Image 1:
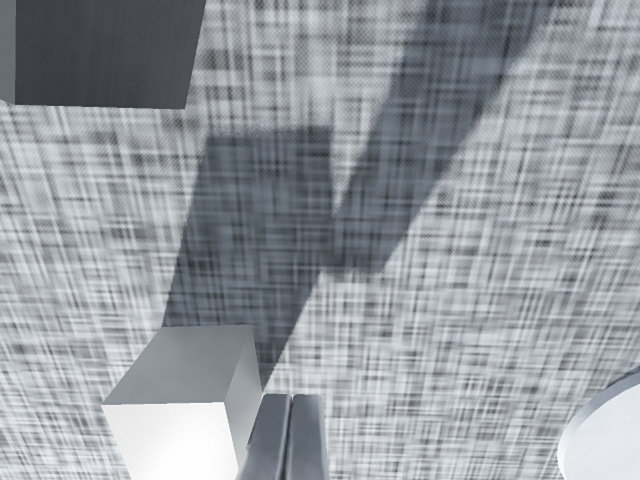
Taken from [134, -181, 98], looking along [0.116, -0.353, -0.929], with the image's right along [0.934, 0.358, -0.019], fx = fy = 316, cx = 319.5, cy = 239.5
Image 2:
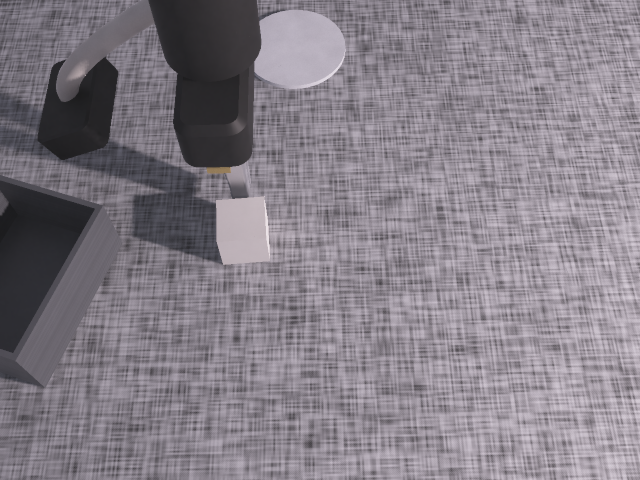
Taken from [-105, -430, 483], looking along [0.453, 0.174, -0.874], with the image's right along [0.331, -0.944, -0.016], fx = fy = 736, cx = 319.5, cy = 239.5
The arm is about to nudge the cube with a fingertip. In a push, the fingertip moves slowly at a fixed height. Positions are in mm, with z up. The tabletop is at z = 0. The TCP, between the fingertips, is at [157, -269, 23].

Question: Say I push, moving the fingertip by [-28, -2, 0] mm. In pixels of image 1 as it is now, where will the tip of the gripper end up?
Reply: [207, 388]

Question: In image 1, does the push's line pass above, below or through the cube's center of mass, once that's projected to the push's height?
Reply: Above it

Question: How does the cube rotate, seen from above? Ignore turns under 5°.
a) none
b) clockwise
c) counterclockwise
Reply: c
